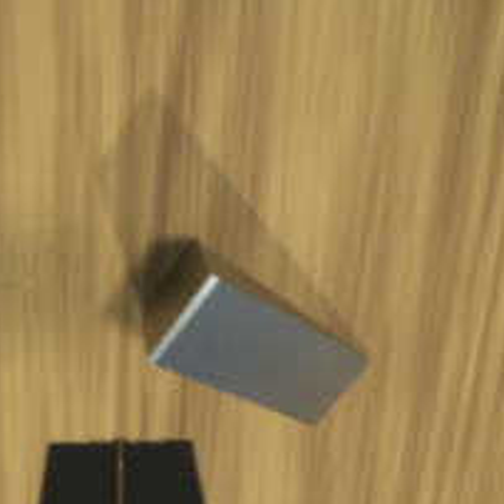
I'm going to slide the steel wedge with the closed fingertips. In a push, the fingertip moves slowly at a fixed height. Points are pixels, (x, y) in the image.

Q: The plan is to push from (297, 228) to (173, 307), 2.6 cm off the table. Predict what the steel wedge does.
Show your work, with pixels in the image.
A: In the image, it goes mostly left.
The center of mass is at (237, 332). Projected to the push's height, it's at (243, 346).
The push's line passes above the center of mass.
Pushing left, above the center of mass, turns it counterclockwise.
Answer: It slides, and turns counterclockwise by about 35° (seen from above).
